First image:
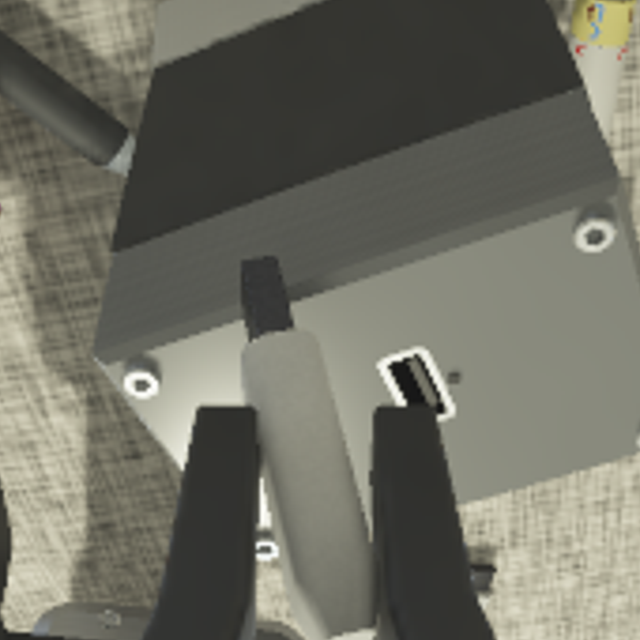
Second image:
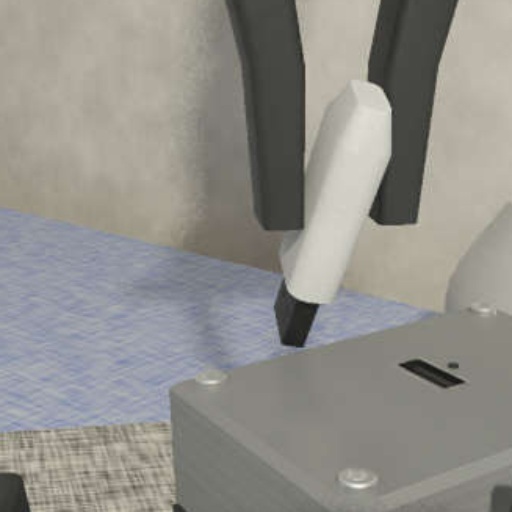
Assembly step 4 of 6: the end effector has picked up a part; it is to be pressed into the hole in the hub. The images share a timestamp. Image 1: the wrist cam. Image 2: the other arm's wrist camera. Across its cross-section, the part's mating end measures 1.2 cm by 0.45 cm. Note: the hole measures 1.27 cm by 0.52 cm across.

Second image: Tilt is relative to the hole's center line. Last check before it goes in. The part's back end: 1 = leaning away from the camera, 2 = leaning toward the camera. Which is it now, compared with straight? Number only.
2
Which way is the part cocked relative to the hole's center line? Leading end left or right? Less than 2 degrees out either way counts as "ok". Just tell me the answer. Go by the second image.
Left
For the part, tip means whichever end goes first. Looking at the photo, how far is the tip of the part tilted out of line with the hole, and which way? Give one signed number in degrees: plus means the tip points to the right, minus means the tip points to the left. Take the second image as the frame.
-17°
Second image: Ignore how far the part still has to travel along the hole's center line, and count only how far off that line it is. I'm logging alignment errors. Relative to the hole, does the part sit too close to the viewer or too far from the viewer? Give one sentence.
It sits too far from the viewer.
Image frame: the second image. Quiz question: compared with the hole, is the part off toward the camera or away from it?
Away from it
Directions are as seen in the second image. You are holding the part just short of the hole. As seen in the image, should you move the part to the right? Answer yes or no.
Yes
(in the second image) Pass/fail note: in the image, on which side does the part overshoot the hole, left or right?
Left
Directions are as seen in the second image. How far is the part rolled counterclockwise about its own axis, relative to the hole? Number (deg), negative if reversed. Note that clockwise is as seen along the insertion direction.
-24
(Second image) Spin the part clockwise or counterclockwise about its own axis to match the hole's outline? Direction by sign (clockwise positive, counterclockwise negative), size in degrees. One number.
-24
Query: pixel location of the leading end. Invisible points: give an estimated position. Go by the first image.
(258, 283)
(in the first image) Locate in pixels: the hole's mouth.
(417, 388)
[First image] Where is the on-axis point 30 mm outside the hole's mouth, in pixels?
(435, 559)
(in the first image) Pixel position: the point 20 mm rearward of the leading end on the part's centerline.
(292, 423)
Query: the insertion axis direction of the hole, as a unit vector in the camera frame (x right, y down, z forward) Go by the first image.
[0.00, -0.67, 0.75]
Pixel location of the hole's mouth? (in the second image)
(430, 373)
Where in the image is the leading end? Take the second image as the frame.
(287, 327)
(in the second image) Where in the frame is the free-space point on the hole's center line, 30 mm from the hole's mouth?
(444, 203)
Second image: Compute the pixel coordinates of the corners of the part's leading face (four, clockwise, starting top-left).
(273, 307), (294, 310), (303, 349), (280, 345)
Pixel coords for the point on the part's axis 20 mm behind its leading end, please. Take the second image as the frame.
(318, 240)
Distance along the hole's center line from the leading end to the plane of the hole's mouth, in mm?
2.3 mm
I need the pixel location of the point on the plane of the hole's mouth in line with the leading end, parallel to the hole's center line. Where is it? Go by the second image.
(287, 338)
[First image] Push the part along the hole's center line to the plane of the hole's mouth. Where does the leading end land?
(259, 272)
